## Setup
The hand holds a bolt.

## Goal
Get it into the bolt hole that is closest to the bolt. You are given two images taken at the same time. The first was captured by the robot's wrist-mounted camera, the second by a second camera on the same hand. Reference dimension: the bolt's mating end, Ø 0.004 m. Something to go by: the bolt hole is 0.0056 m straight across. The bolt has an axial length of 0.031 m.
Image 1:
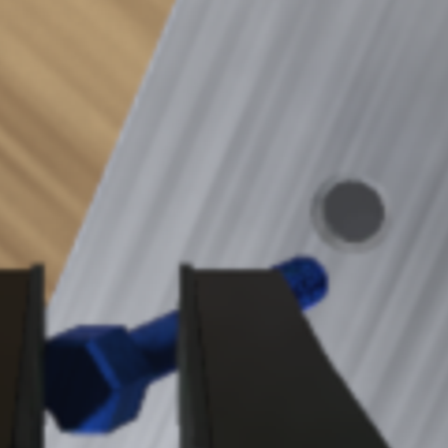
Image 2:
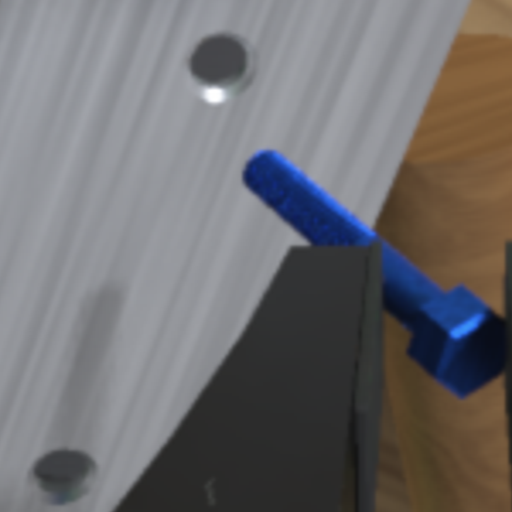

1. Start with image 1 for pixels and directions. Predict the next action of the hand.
Swing the bolt's rear end 18° to the right, pivoting on its tip. Shift the bolt 1.1 mm toward the top of the picture. Then push it straight in.
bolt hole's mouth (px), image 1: [351, 213]
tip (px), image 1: [307, 279]
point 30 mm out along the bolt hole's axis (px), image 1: [282, 296]
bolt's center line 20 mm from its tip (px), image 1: [165, 345]
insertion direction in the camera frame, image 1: [0.29, -0.07, 0.96]
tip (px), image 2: [262, 169]
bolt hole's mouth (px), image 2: [220, 66]
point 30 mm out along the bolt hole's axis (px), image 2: [287, 245]
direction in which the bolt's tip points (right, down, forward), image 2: [-0.57, -0.33, 0.75]
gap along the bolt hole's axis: 20.3 mm
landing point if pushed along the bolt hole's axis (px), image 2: [219, 57]
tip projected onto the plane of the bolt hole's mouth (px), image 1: [351, 225]
